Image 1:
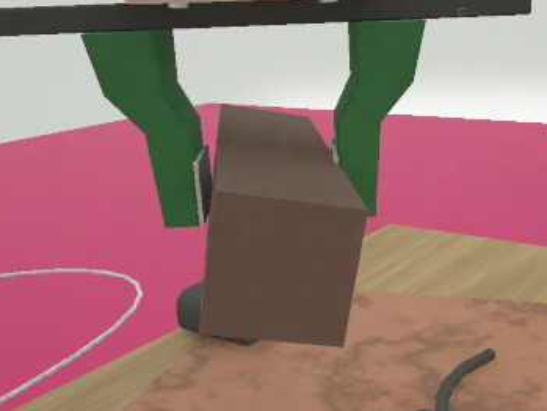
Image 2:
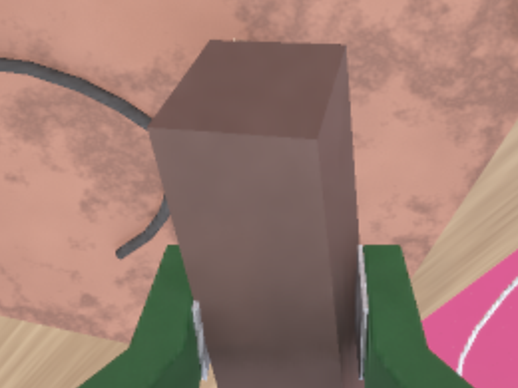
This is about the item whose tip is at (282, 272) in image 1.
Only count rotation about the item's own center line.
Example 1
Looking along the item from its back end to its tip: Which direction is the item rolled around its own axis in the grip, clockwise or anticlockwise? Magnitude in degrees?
anticlockwise, 12 degrees

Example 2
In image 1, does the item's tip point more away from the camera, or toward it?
toward
